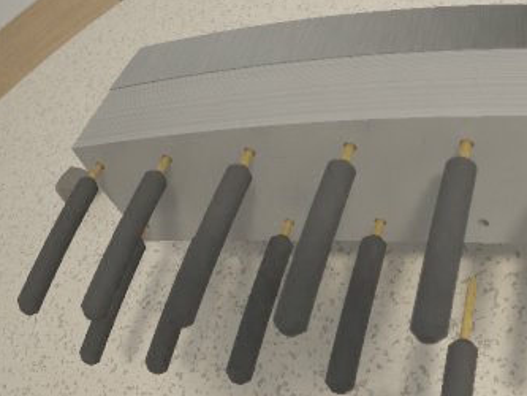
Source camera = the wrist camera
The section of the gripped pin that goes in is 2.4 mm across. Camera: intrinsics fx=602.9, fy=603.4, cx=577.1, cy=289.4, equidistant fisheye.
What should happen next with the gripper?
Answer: It's lined up and straight, so slide it straight in.
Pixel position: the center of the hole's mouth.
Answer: (482,223)
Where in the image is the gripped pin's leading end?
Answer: (473,275)
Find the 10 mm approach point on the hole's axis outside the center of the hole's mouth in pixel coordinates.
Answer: (477,254)
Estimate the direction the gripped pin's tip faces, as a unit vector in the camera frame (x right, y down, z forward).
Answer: [0.04, -0.84, 0.53]
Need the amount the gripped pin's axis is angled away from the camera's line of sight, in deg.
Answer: 57
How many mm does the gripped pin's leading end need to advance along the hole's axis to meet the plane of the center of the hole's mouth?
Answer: 16.2 mm
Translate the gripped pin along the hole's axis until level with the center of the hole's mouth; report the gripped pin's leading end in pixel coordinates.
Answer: (482,222)
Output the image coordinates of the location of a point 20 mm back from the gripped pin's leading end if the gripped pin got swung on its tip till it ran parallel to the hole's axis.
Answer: (462,348)
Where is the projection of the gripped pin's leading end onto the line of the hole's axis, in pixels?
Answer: (474,275)
